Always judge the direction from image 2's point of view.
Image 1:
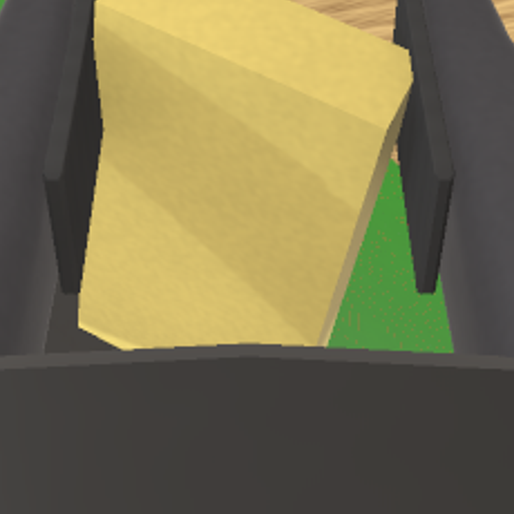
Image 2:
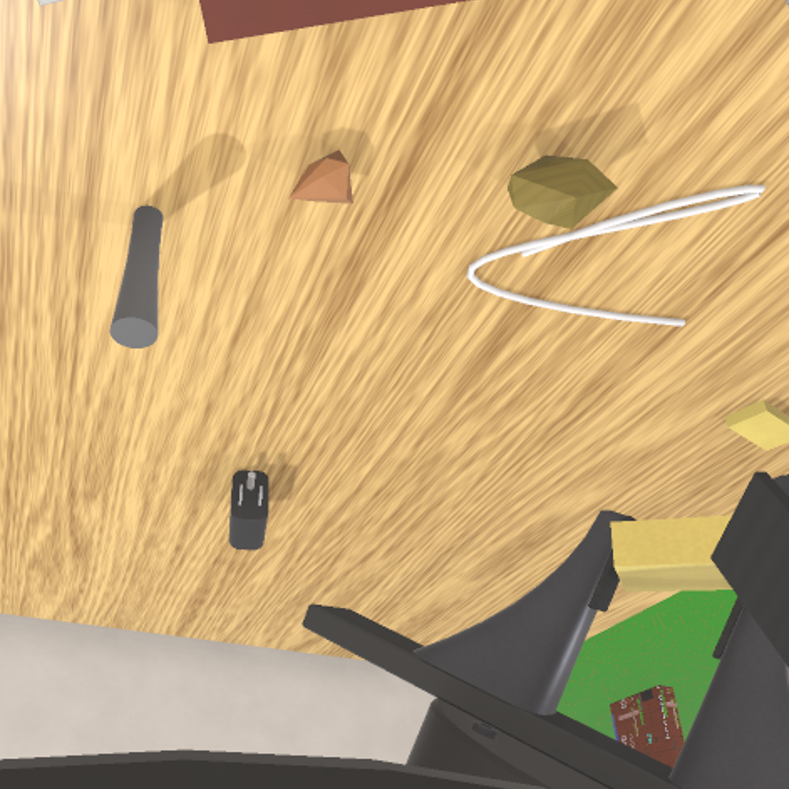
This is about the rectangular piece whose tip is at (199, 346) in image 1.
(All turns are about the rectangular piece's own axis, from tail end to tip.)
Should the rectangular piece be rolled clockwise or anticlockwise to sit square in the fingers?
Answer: clockwise
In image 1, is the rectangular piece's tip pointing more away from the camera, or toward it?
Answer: away
